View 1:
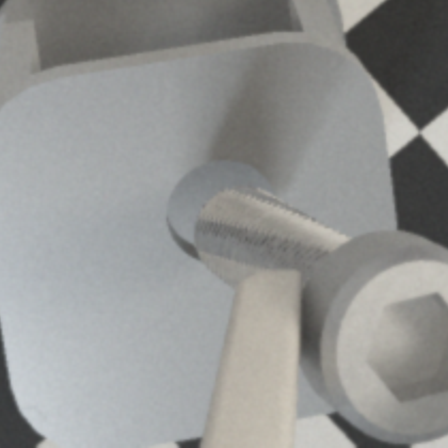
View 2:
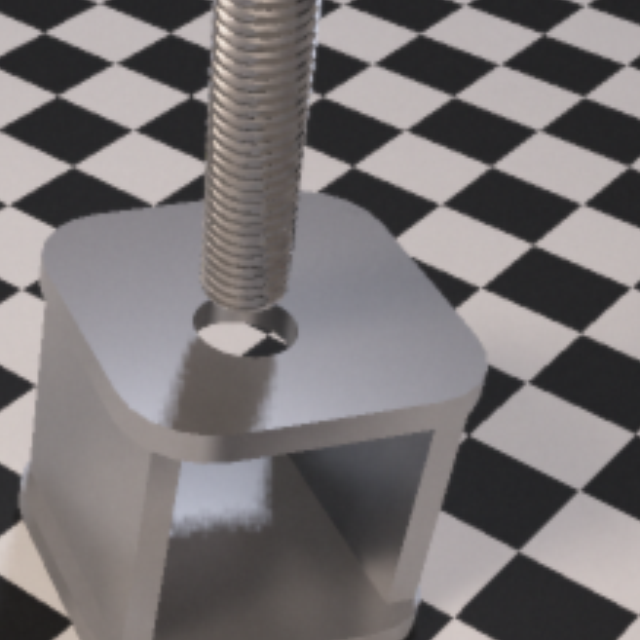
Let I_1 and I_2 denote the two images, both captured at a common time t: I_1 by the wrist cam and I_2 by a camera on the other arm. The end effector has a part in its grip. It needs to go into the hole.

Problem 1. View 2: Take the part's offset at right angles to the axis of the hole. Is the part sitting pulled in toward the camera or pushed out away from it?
Pulled in toward the camera, 0.7 mm.
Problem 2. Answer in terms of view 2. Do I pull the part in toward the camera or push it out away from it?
Push it out away from the camera, 0.7 mm.
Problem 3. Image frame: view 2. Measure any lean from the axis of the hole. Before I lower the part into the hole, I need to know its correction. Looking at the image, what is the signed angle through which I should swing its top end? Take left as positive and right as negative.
-4°
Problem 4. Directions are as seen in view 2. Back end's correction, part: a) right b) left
a
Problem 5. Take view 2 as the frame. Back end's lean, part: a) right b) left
b
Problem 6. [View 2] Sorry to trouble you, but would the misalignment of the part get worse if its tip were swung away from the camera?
Yes
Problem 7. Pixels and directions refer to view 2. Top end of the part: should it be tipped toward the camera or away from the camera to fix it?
away
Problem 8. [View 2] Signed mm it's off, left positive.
0.8 mm
